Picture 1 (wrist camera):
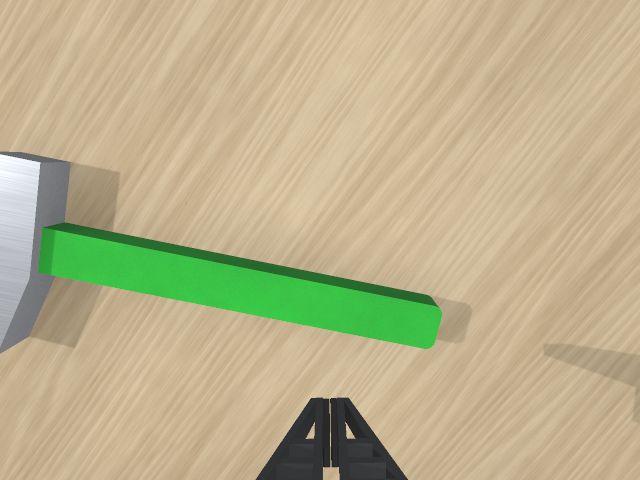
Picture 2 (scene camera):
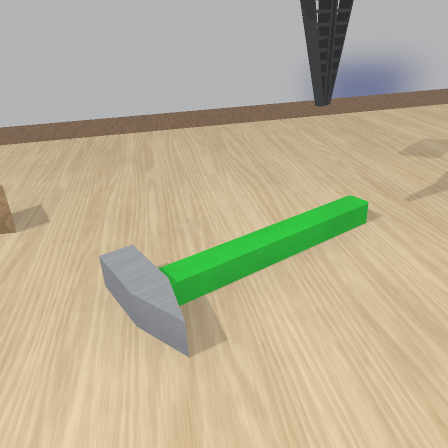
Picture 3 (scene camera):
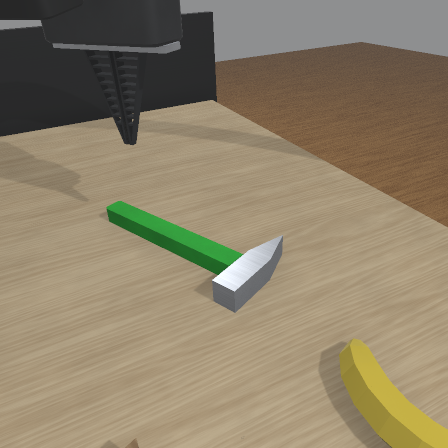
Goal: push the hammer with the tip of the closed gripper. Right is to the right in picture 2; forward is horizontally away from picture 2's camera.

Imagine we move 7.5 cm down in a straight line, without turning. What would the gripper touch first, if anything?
Nothing
